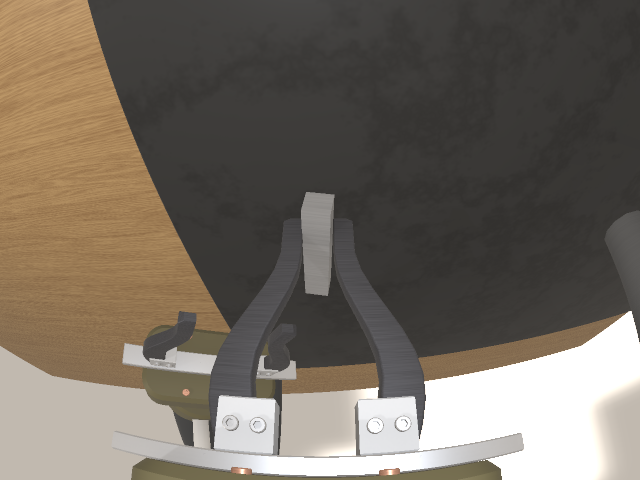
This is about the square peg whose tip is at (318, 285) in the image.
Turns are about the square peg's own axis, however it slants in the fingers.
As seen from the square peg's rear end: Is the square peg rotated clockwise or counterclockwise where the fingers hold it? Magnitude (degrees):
Clockwise, 8°
